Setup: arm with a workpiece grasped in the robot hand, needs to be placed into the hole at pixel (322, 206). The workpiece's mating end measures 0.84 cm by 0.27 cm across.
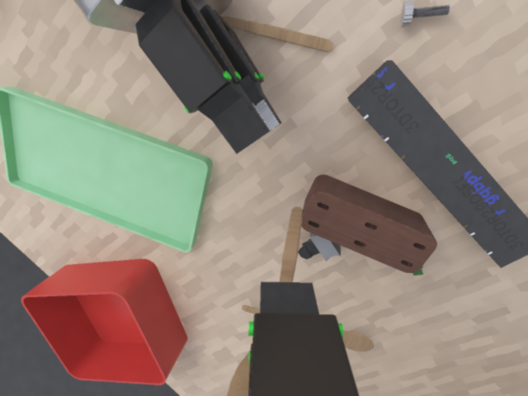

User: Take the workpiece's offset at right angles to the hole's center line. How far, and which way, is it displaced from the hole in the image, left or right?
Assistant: 18.2 mm left
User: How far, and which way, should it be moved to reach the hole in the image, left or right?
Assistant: 18.2 mm right
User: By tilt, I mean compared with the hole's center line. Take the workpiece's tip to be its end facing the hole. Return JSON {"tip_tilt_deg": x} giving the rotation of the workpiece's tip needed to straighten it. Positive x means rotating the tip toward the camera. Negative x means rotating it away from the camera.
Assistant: {"tip_tilt_deg": -3}
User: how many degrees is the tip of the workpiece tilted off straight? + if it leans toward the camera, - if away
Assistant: +3°
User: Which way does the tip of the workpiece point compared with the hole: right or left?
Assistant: Left
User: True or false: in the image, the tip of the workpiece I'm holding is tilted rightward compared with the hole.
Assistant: False
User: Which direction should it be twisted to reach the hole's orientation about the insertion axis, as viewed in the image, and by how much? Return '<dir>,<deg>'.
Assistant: clockwise,18
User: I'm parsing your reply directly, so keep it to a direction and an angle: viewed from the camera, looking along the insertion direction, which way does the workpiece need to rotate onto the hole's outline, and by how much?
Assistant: clockwise 18°
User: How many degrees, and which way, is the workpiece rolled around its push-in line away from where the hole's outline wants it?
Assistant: 18° counterclockwise.
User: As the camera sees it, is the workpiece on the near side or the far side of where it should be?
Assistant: the near side
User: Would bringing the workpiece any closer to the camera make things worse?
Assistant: Yes
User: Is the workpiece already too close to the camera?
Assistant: Yes
